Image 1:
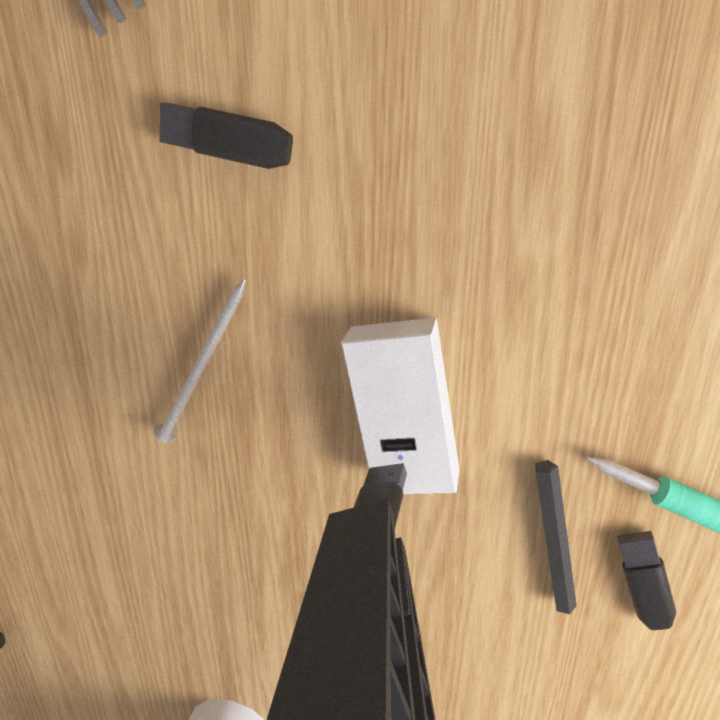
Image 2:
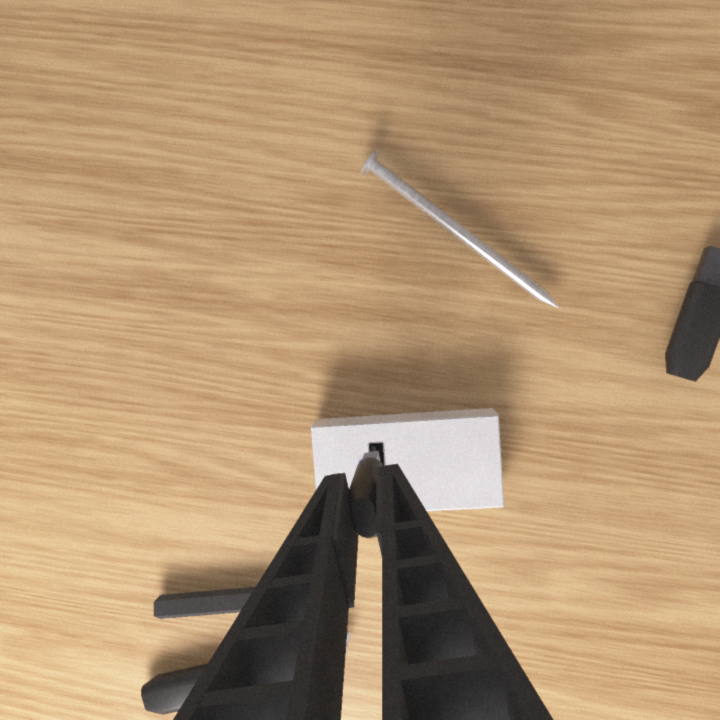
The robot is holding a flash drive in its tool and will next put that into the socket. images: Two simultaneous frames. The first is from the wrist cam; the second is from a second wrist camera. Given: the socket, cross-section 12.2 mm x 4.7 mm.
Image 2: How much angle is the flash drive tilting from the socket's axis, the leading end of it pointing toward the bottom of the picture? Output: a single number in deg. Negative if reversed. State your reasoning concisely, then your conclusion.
Leading end at (374, 470)
30 mm back along its center line: (368, 500)
If it were straight, that would be at (368, 500)
The difference has a component of 0.0 px toward the top of the picture
At about 3.89 px/mm, that's 0.0 / 3.89 = 0.0 mm
Its tail end leans asin(0.0 / 30) = 0° that way
So: 0

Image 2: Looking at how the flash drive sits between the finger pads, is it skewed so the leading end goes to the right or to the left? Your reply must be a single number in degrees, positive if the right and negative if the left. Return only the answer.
0

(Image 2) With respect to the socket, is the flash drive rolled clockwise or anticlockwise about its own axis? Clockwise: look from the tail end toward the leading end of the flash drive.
Anticlockwise

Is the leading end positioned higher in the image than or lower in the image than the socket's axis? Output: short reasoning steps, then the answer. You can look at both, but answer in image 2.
Leading end at (374, 470), socket at (377, 461)
Gap along the axis ≈ 15.8 mm
Pushed straight in, it lands at (377, 458)
Its miss has a component of 2.3 px toward the top of the picture
Scale that way ≈ 3.0 px/mm
Offset = 2.3 / 3.0 = 0.8 mm
So: Higher

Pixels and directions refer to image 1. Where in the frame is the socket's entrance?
(398, 444)

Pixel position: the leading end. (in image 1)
(388, 470)

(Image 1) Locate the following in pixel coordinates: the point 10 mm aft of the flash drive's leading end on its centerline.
(382, 488)

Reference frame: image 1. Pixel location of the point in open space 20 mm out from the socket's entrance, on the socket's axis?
(388, 478)

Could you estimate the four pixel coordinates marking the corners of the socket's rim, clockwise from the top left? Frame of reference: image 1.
(380, 440), (414, 438), (416, 449), (382, 451)

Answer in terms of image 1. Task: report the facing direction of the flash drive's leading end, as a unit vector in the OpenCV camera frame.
[0.22, -0.41, 0.89]

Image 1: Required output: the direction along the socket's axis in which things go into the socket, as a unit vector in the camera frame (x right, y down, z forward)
[0.22, -0.41, 0.89]

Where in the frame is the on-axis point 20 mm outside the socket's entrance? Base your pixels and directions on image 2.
(373, 476)

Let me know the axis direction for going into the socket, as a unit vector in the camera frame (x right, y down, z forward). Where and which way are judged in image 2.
[0.08, -0.06, 0.99]

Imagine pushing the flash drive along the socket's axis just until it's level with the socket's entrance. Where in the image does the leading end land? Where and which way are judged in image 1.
(396, 444)
